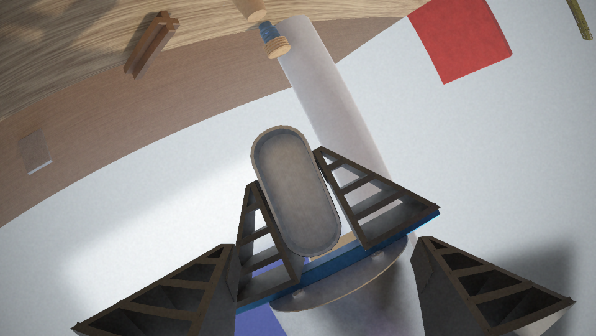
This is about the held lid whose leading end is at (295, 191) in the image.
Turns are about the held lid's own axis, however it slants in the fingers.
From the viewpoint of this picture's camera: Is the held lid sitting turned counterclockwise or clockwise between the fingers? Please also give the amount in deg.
4° clockwise
